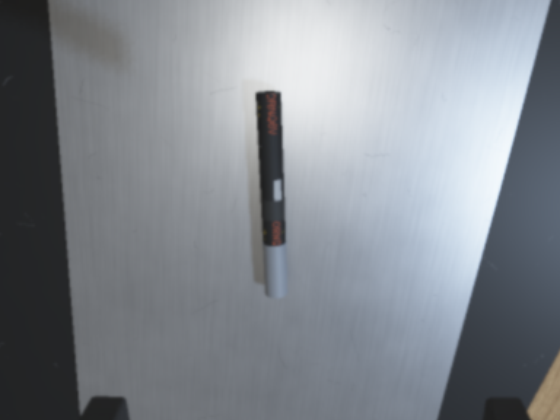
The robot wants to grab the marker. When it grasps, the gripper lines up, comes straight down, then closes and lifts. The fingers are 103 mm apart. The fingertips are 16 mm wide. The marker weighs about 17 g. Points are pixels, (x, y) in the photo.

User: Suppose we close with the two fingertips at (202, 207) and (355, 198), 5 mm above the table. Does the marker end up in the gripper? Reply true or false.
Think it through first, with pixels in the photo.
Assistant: Way in: clear.
The fingers overlap it by 11 mm from their tips.
Width at the pads: 15 mm
Once gripped, the pads press on it head-on.
Weight: about 17 g
Center of mass: (272, 200), 3 mm horizontally from the middle of where it's gripped
The pads can hold that.
Answer: true
